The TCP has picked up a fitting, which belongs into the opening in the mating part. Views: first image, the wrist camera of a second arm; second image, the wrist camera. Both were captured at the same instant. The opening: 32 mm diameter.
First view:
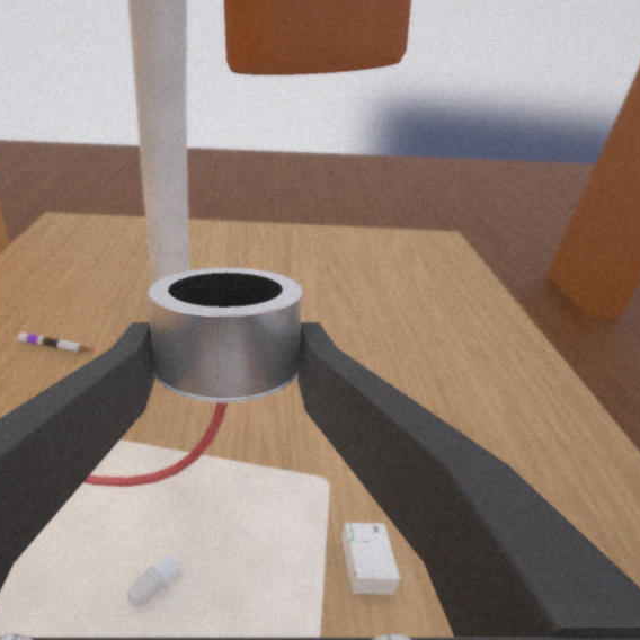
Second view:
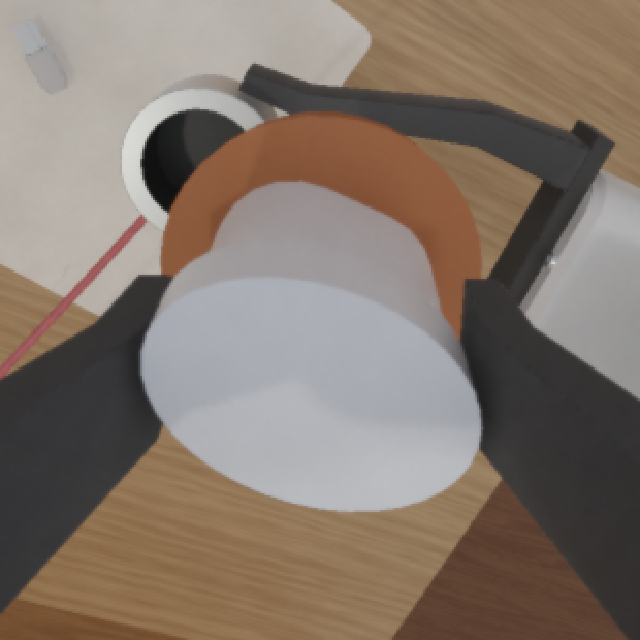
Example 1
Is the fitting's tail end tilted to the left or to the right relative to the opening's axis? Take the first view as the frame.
Left

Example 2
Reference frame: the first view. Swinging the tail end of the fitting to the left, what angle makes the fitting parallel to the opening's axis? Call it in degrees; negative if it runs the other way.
-2

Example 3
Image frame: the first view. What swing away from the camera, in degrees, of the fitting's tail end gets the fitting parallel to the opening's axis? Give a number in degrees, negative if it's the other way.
1

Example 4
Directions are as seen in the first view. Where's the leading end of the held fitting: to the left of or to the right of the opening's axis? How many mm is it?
Right, 18.3 mm

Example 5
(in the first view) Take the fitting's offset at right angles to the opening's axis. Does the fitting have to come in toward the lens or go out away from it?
out

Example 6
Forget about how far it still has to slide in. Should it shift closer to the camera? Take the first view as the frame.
No
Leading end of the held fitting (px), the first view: (313, 67)
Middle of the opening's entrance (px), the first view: (225, 287)
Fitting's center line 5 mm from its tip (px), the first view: (314, 34)
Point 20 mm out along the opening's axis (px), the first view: (224, 215)
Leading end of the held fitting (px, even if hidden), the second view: (325, 216)
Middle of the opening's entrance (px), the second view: (200, 168)
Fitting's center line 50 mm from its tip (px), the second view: (319, 321)
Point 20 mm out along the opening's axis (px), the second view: (188, 188)
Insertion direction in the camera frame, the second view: [-0.03, -0.35, 0.93]
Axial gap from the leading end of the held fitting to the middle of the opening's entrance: 50.7 mm
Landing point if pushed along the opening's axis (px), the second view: (329, 159)
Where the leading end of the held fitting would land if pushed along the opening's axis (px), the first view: (298, 328)

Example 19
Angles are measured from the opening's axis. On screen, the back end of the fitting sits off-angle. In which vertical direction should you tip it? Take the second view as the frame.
Up

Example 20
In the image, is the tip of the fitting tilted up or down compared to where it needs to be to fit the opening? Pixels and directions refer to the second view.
up
